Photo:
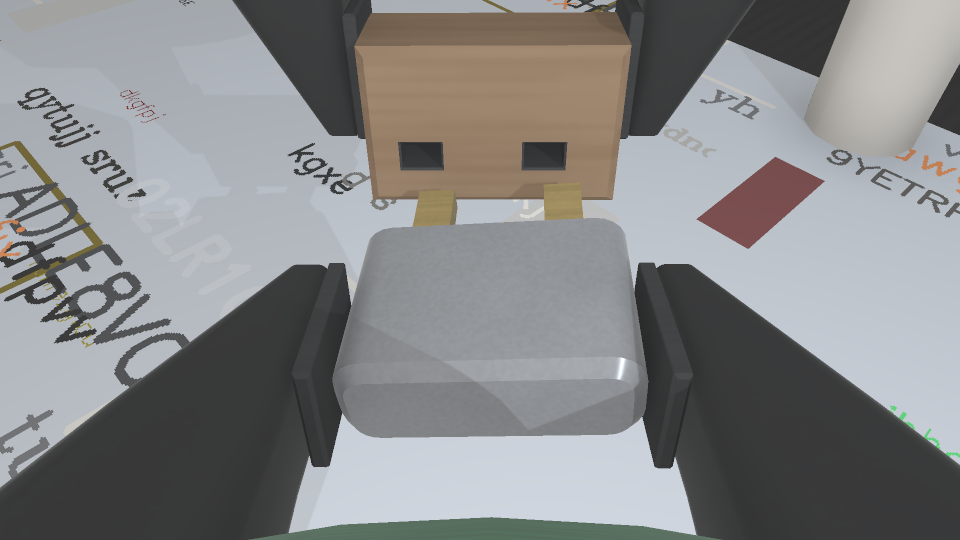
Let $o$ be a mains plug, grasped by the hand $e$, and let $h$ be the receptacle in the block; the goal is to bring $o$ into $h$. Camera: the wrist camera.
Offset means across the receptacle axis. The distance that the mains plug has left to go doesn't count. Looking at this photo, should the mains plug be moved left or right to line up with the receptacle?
It should be moved left.
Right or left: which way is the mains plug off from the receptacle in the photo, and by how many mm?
Right, 3.2 mm
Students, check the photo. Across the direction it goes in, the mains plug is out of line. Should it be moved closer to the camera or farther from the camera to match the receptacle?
Closer
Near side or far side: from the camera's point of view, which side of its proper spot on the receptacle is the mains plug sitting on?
Far side
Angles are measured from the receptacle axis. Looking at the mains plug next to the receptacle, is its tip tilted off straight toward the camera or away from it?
Its tip is tilted off toward the camera.
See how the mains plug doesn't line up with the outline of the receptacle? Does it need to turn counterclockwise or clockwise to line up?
clockwise
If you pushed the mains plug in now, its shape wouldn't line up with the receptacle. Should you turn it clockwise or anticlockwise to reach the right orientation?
Turn it clockwise.
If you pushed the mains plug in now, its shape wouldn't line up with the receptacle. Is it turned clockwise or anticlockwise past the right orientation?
It's turned anticlockwise past it.
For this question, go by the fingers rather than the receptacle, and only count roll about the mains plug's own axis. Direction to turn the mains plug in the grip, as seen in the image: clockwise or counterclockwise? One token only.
clockwise
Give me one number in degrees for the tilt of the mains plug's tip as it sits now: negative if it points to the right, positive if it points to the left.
-2°
